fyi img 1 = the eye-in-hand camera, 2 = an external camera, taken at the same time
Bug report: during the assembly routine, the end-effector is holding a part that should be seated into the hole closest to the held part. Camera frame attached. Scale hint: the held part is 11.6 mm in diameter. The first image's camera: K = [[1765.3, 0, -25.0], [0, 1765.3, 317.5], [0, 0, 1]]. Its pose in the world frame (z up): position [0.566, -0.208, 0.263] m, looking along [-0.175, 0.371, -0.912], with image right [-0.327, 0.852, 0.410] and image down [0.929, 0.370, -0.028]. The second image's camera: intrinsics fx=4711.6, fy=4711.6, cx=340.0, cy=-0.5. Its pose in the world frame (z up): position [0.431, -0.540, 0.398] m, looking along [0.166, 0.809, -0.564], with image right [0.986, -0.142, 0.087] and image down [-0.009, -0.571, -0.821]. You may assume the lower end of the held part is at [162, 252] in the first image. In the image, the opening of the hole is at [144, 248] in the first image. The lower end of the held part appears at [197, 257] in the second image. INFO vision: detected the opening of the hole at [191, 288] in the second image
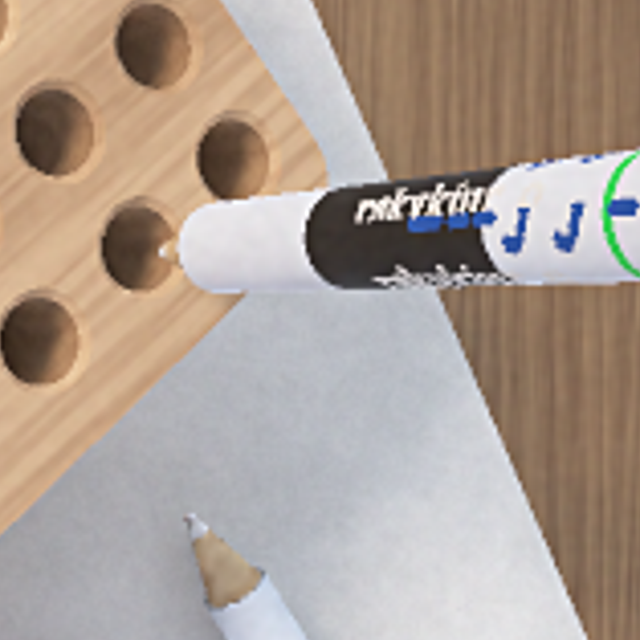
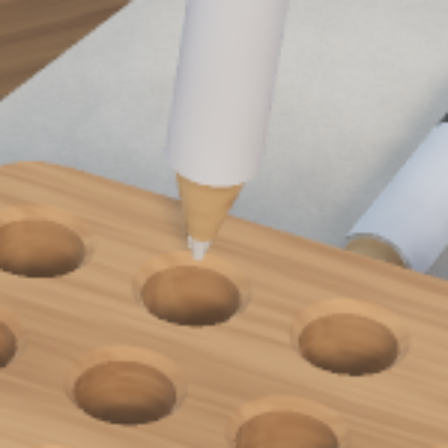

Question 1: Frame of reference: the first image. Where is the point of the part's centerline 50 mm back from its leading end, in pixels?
[369, 236]

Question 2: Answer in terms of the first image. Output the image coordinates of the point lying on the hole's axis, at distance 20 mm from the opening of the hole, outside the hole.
[221, 238]

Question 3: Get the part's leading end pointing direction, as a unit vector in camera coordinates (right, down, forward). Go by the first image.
[-0.36, 0.00, 0.93]

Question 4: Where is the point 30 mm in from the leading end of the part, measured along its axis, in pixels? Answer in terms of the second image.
[228, 58]

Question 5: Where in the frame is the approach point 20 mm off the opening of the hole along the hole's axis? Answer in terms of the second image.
[203, 154]

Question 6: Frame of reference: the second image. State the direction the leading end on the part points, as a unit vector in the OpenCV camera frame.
[-0.14, 0.80, 0.59]

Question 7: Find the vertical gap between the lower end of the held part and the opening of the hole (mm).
4.0 mm

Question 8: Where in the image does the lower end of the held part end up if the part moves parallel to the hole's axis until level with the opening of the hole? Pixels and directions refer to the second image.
[195, 284]

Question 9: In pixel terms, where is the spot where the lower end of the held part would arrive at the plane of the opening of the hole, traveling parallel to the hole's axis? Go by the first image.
[147, 254]

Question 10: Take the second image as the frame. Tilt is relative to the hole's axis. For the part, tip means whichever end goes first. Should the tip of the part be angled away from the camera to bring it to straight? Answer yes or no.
no

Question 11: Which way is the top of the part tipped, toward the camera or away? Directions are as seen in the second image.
toward

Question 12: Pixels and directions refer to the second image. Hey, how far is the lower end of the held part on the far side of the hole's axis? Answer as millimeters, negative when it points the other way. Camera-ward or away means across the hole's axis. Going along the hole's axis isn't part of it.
0.9

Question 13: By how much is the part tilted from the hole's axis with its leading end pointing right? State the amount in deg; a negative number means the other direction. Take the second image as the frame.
-3

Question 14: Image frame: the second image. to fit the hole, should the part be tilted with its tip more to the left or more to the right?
right
